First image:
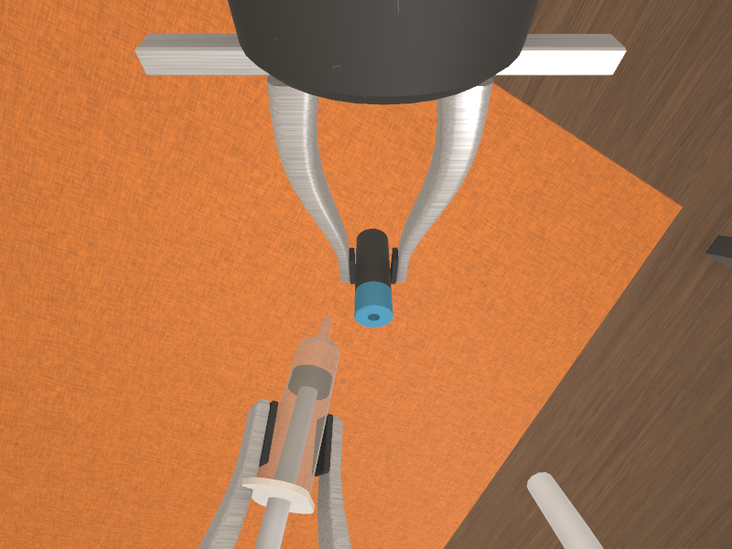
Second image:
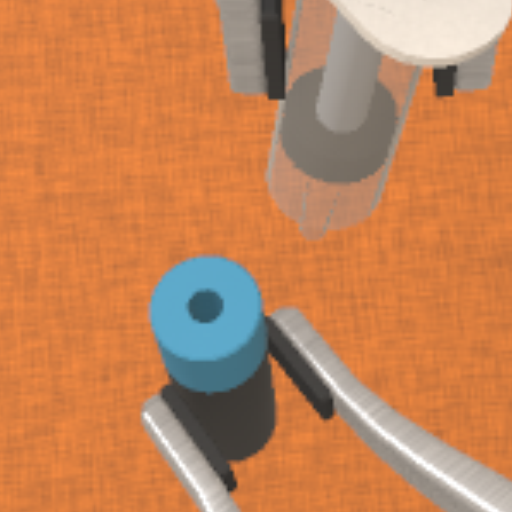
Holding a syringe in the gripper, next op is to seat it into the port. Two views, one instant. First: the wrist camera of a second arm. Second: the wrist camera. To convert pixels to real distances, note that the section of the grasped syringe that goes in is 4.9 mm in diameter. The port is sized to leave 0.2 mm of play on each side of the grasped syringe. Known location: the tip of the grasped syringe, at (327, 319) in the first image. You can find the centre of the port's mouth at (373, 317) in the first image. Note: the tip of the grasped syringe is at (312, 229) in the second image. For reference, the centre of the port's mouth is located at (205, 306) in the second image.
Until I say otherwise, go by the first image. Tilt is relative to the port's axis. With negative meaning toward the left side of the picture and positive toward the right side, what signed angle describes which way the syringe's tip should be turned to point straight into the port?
-8°
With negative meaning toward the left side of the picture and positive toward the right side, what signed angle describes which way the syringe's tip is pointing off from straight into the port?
+8°
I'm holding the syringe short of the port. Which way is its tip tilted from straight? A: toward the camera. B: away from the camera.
B
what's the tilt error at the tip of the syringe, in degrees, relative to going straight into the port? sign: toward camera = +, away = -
-3°
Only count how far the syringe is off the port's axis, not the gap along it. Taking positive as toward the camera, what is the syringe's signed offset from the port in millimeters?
-1.4 mm
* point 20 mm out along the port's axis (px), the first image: (374, 360)
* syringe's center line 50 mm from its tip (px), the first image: (294, 443)
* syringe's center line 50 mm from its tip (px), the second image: (362, 27)
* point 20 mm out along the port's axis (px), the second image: (191, 244)
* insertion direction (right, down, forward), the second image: [0.03, 0.57, 0.82]
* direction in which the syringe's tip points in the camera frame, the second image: [-0.11, 0.59, 0.80]
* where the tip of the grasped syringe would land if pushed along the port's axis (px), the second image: (312, 231)
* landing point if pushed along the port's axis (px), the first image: (327, 317)
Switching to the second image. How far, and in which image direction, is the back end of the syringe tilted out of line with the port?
8° to the right
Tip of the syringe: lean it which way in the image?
Right
